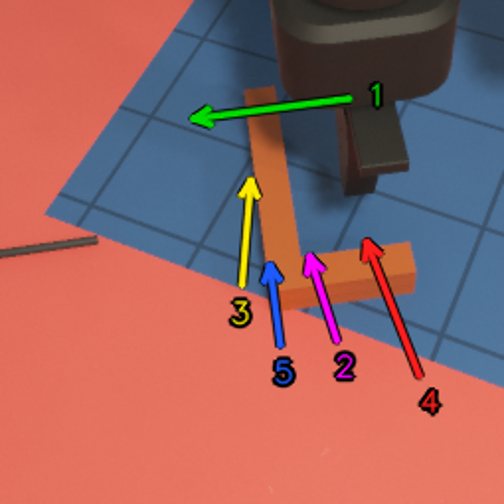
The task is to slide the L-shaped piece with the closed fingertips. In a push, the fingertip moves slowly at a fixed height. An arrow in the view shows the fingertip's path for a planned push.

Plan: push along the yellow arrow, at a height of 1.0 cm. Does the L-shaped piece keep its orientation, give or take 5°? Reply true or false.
true
